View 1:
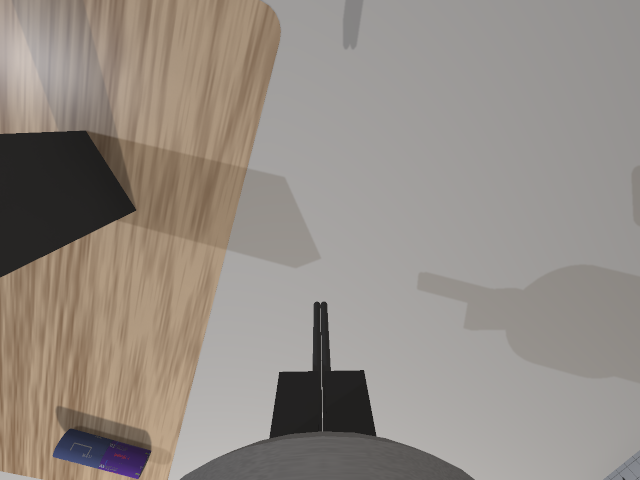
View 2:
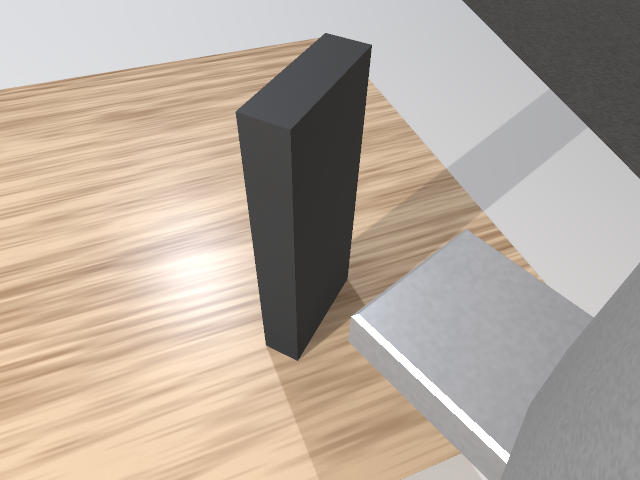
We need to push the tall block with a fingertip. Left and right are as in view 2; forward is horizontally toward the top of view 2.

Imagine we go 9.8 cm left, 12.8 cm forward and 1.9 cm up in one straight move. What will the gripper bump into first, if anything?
Nothing
